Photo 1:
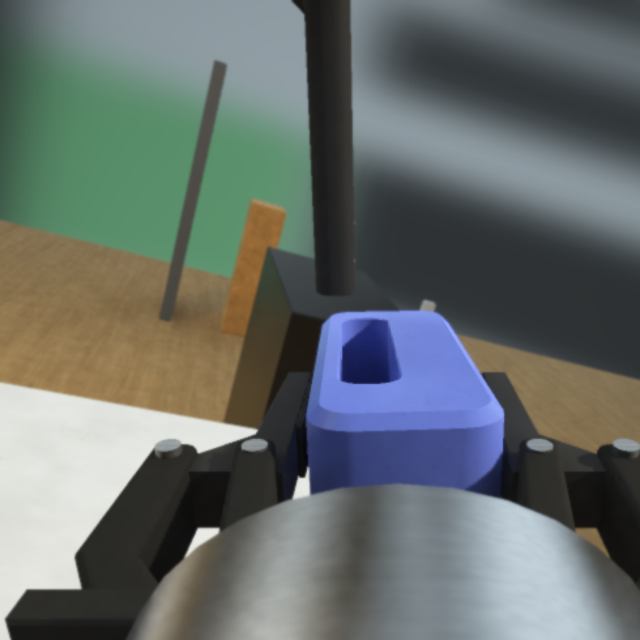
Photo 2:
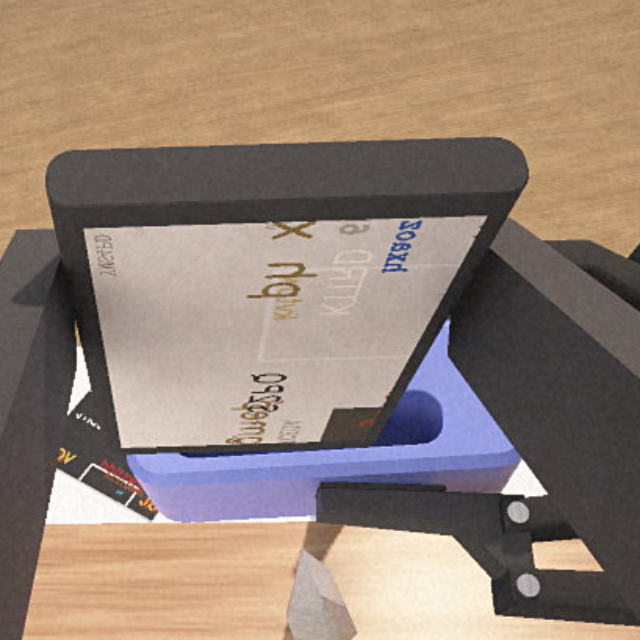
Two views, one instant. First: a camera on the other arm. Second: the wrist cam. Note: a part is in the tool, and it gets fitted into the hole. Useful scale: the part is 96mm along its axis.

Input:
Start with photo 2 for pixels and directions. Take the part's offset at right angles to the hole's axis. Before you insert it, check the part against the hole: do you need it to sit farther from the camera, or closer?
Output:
Farther

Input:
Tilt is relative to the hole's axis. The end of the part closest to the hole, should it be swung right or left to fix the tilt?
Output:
It should be swung right.

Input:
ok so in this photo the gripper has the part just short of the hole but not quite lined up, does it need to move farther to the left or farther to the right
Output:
farther to the right

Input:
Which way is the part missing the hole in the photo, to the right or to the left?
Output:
It's missing it to the left.

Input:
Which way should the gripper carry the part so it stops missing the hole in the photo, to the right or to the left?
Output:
It should carry it to the right.
